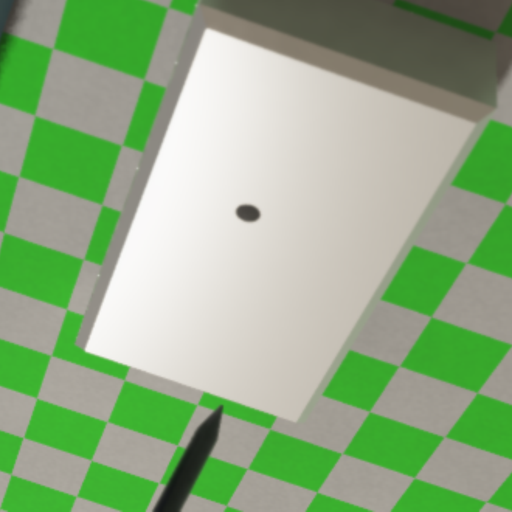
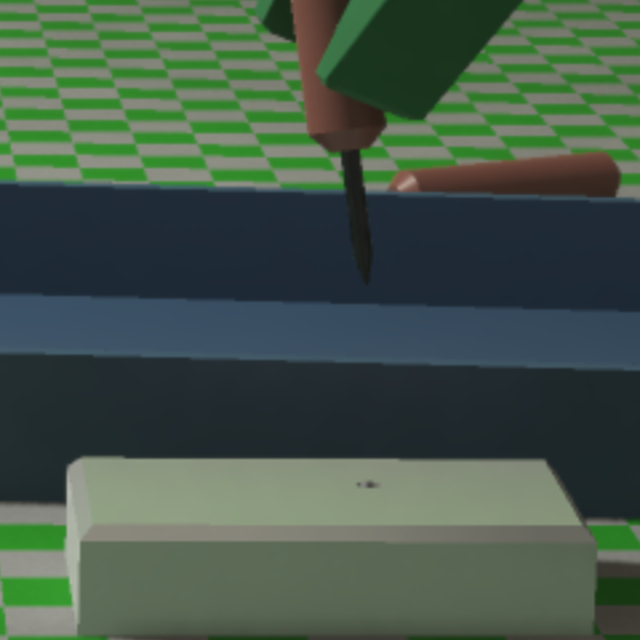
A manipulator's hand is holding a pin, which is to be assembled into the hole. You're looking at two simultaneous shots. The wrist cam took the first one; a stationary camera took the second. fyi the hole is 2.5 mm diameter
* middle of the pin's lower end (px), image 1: (222, 405)
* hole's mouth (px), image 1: (248, 213)
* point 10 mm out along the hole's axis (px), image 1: (230, 293)
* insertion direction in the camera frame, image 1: [0.18, -0.60, 0.78]
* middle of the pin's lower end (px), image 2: (366, 284)
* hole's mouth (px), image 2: (368, 484)
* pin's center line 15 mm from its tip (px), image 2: (347, 131)
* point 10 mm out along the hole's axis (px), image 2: (371, 386)
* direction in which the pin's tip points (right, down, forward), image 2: [0.12, 0.99, -0.01]
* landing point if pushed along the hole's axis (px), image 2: (359, 488)
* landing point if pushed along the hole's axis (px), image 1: (259, 225)
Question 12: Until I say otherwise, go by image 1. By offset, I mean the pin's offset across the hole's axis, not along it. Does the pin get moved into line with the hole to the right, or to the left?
left
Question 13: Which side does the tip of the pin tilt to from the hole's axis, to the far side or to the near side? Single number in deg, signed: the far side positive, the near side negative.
-6
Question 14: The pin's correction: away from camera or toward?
Toward the camera.
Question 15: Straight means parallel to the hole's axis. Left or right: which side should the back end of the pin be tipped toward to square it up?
Right
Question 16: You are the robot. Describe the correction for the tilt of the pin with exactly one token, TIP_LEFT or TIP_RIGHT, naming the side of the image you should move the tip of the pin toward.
TIP_LEFT
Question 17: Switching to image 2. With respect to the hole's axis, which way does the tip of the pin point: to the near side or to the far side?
near side
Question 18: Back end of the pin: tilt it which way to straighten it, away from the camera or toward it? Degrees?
Toward the camera, 12°
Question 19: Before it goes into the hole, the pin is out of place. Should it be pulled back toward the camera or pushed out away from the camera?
Pushed out
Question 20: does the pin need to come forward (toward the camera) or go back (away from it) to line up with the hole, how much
back, 1.6 mm
